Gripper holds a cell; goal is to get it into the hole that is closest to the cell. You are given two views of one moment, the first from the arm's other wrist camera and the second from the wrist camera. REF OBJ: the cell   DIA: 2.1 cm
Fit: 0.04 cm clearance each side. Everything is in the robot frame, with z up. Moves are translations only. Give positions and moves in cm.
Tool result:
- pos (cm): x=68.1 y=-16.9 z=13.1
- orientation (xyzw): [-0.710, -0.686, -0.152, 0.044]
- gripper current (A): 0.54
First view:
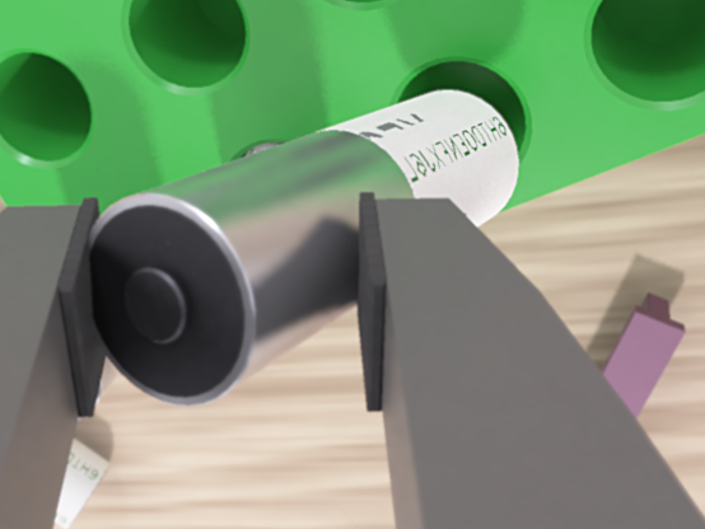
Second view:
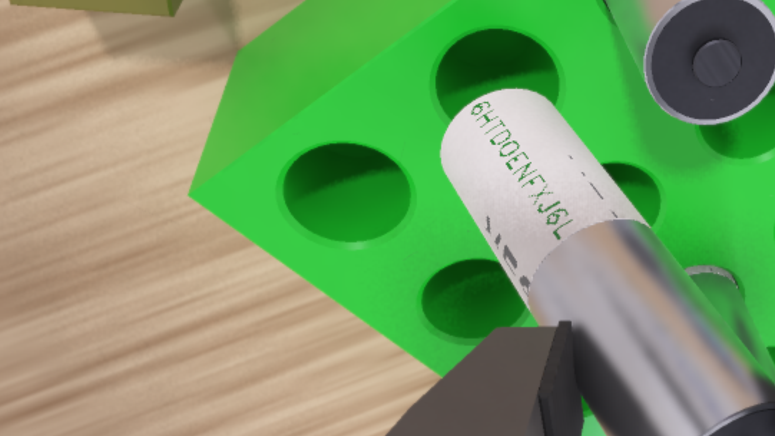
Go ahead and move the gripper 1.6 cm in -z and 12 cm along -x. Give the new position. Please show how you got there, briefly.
Now at x=68.1 y=-16.9 z=13.1
Move by x=-12.0 y=0.0 z=-1.6
x: 68.1 - 12.0 = 56.1
y: -16.9 + 0.0 = -16.9
z: 13.1 - 1.6 = 11.5
Answer: x=56.1 y=-16.9 z=11.5
